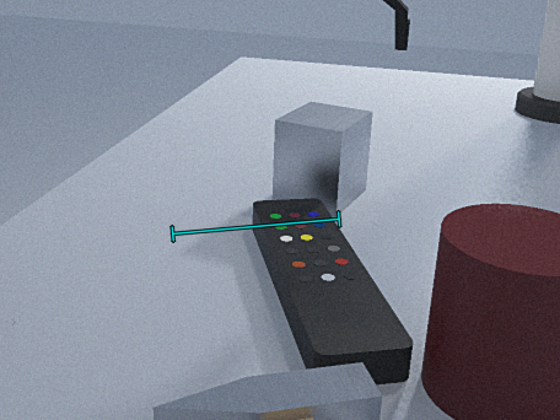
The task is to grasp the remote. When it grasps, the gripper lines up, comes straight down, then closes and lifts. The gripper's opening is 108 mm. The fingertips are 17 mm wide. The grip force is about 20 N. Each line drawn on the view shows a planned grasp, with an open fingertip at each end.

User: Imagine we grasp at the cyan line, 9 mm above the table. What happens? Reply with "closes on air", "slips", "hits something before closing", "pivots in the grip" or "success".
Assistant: success
